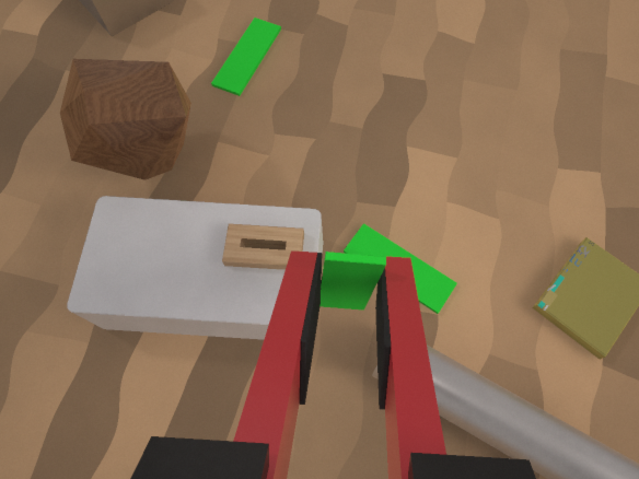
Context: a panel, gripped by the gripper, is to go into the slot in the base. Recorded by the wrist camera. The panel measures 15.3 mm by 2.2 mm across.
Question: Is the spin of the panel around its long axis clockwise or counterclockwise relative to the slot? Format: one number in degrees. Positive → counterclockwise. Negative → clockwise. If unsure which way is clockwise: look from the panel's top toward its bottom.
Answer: 0.3

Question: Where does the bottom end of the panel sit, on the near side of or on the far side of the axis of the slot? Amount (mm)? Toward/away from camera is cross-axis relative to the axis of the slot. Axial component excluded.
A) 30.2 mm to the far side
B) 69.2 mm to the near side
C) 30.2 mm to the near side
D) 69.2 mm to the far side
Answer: C

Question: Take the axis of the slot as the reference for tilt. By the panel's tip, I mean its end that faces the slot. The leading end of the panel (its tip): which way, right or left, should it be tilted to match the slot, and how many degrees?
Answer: Right, 4.1°

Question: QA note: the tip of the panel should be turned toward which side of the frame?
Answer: Right

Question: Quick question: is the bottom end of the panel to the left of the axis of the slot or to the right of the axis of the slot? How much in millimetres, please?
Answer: Right, 21.7 mm

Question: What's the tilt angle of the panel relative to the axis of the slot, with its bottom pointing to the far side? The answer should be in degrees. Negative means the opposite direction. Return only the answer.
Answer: 1.3
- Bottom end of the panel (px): (341, 305)
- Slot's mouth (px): (263, 244)
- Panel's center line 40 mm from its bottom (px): (353, 266)
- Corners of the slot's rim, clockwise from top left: (241, 238), (286, 241), (285, 250), (239, 247)
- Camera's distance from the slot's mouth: 19.3 cm
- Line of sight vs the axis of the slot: 22.7 degrees
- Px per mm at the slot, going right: 2.8
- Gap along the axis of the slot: 7.1 mm
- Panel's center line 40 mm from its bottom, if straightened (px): (341, 265)
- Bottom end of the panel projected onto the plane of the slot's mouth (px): (341, 310)
